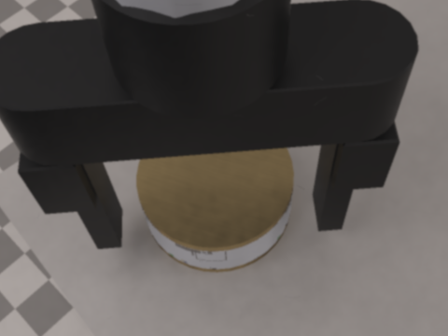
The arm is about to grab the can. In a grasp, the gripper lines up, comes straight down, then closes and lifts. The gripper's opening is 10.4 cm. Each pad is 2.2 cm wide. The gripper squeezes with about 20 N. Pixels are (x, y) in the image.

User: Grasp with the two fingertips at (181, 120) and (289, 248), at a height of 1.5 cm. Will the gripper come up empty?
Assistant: No
